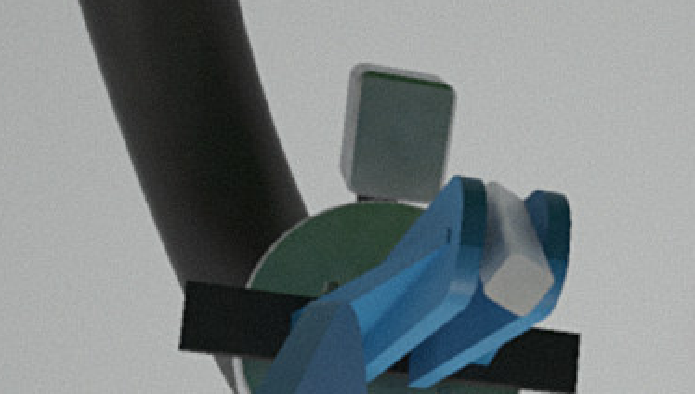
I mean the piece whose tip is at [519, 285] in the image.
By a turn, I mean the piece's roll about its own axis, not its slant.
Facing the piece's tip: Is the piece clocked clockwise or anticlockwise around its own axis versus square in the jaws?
Clockwise
